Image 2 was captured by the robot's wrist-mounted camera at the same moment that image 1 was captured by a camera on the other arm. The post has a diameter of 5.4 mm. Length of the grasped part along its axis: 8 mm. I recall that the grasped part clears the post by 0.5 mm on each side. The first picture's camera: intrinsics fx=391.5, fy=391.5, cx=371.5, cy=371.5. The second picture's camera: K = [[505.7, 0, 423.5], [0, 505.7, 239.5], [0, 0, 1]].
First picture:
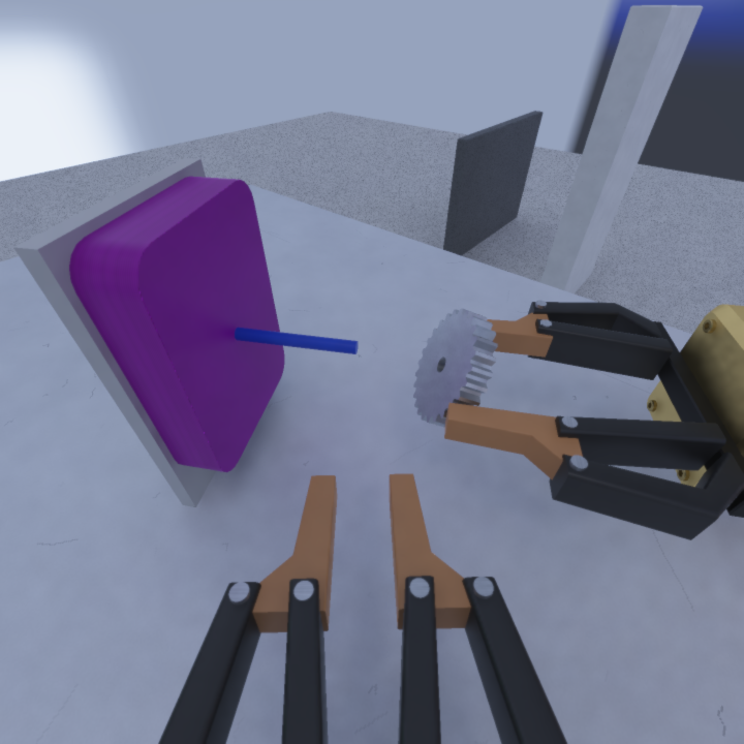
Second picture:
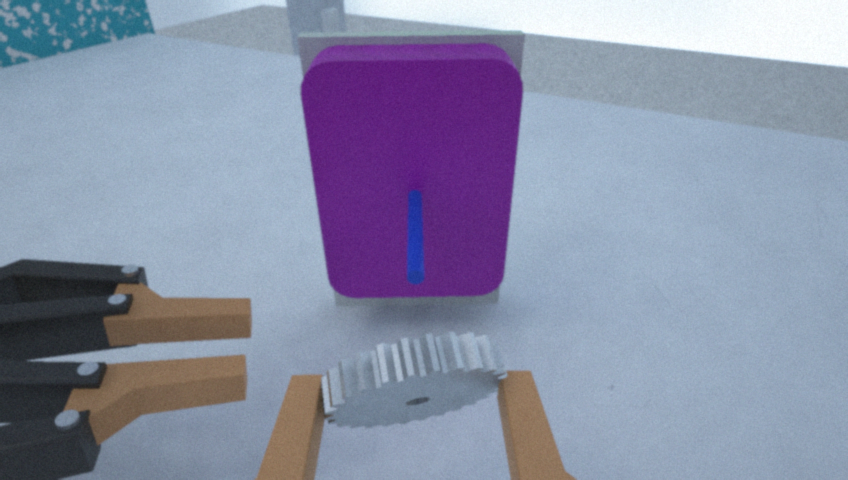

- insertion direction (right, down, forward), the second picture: [-0.02, -0.57, 0.82]
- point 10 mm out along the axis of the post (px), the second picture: (415, 299)

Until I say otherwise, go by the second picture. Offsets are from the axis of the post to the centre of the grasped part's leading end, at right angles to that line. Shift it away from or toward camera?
Toward

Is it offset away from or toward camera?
Away
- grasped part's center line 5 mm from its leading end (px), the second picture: (415, 388)
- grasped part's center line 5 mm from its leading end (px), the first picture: (452, 368)

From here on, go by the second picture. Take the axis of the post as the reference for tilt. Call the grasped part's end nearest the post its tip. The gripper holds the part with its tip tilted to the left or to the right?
The tip is tilted to the left.

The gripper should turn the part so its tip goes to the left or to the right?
So the tip goes to the right.

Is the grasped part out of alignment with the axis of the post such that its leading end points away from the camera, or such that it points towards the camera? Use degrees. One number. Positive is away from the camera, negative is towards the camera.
-24

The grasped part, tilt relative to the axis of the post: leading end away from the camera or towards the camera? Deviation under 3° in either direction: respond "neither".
towards
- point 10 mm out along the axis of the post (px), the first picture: (381, 350)
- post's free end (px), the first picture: (356, 347)
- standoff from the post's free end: 34 mm
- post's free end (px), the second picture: (415, 277)

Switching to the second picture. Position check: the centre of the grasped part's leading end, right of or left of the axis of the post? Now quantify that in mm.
left, 1 mm

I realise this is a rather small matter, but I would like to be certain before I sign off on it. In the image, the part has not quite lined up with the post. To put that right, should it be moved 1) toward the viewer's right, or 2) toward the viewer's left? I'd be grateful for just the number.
1
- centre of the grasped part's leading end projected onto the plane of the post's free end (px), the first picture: (356, 354)
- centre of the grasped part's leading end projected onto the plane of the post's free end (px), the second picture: (411, 284)
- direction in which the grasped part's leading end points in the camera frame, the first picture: [-0.92, -0.28, -0.29]
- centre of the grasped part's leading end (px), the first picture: (441, 364)
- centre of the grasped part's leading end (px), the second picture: (411, 368)
